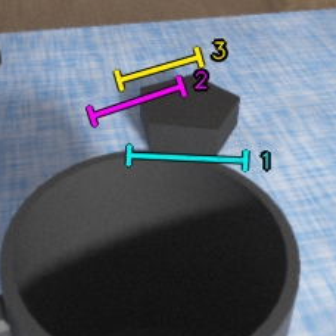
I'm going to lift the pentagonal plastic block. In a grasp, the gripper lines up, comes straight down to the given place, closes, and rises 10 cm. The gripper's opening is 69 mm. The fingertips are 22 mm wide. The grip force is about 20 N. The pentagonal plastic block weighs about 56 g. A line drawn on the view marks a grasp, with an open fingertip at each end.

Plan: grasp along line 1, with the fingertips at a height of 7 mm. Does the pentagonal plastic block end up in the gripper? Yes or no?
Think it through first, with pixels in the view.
Open fingertips: (129, 155) and (245, 160)
Way in: clear.
The fingers overlap it by 15 mm from their tips.
They only catch its edge, so the first finger pushes it aside.
Answer: No
